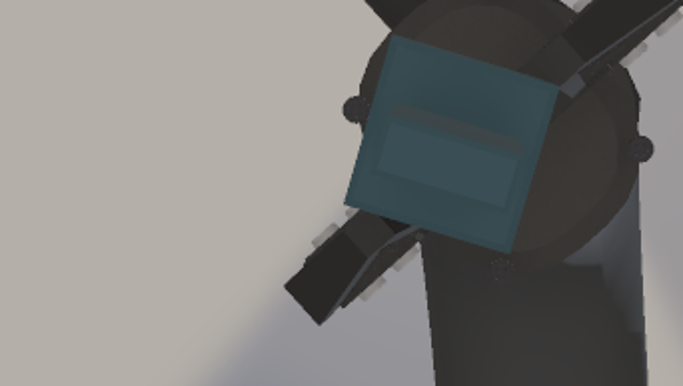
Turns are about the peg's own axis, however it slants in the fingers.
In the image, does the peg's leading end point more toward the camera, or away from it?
toward

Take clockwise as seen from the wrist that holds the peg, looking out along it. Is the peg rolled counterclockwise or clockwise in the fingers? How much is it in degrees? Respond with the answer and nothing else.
clockwise, 32°

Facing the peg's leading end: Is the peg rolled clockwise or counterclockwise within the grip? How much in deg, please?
counterclockwise, 32°

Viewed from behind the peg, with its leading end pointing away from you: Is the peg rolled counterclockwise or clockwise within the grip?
clockwise
